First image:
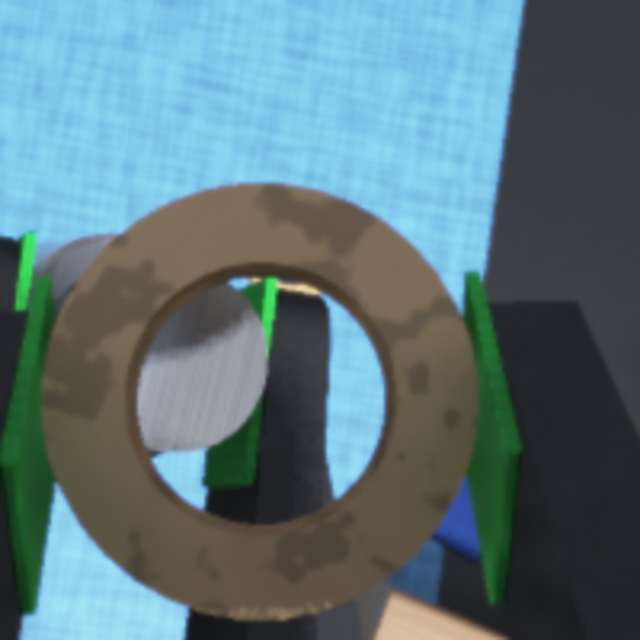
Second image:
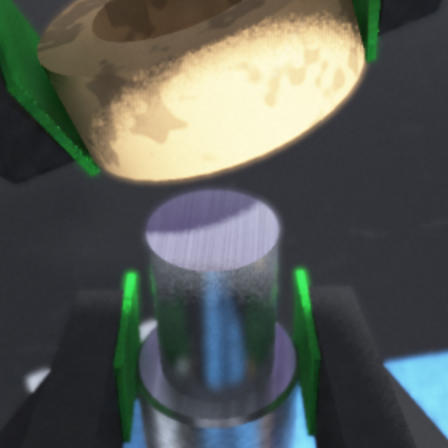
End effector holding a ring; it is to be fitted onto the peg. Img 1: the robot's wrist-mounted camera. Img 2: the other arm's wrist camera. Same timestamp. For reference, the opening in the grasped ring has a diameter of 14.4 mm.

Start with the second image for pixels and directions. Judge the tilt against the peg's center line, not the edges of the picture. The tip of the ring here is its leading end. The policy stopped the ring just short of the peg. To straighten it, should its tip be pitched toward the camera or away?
Its tip should be pitched away from the camera.
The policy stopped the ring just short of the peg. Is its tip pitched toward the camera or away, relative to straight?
Its tip is pitched toward the camera.
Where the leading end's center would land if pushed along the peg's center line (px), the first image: [193, 385]
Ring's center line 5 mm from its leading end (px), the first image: [261, 399]
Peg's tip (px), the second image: [212, 227]
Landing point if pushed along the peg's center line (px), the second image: [226, 237]
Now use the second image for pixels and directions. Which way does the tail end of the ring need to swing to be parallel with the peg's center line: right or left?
Right
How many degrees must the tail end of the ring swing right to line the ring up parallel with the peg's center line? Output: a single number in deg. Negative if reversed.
19
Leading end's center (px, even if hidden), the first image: [261, 400]
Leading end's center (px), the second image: [223, 94]
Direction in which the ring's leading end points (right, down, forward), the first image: [-0.04, 0.08, 1.00]
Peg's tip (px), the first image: [179, 359]
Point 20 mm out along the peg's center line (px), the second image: [204, 21]
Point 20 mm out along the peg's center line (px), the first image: [274, 376]
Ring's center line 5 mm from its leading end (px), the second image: [201, 37]
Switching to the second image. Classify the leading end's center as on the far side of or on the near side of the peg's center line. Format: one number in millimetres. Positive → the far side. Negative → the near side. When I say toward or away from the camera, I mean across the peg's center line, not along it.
-1.5
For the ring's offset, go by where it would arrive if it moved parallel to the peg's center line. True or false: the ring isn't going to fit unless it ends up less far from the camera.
False
